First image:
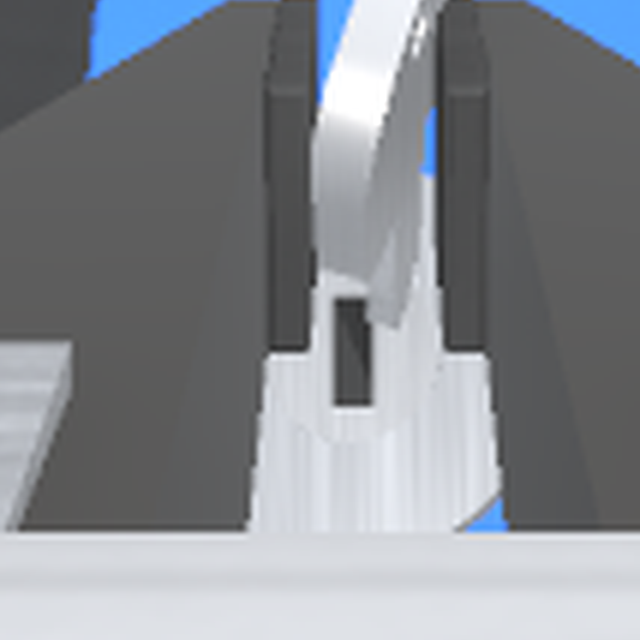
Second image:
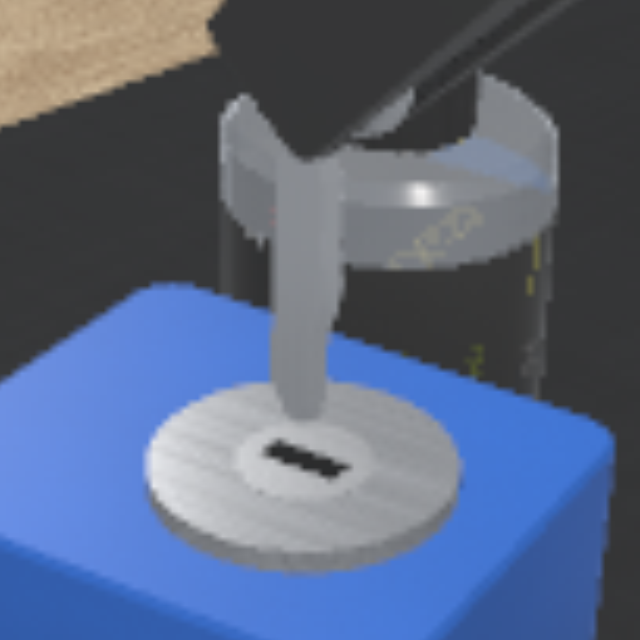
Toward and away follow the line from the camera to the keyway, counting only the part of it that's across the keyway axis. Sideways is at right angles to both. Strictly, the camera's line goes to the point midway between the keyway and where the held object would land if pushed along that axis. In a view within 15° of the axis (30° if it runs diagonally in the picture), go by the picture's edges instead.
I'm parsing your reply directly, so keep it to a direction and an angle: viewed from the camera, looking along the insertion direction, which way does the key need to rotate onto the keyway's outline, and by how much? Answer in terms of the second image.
counterclockwise 17°
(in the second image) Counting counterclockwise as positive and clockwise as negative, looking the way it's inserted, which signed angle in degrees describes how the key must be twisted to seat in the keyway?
17°
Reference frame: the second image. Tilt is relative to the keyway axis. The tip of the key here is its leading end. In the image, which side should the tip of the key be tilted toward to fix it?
Right
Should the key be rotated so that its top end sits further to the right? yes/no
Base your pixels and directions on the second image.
no
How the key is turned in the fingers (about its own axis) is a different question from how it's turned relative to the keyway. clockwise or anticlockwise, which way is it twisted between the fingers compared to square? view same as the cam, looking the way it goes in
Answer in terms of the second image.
clockwise
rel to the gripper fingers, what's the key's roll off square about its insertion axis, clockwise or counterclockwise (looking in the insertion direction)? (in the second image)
clockwise
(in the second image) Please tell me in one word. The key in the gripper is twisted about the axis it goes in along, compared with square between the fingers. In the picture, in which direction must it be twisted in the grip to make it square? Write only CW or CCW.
CCW
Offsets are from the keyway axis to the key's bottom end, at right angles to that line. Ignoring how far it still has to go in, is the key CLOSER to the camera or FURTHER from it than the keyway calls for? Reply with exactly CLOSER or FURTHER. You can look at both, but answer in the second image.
FURTHER
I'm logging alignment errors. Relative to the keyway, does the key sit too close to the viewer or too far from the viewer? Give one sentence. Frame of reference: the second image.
It sits too far from the viewer.
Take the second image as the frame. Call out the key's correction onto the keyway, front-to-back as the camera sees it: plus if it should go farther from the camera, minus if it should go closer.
-4 mm
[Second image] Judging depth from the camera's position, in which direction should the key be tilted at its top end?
Toward the camera's position
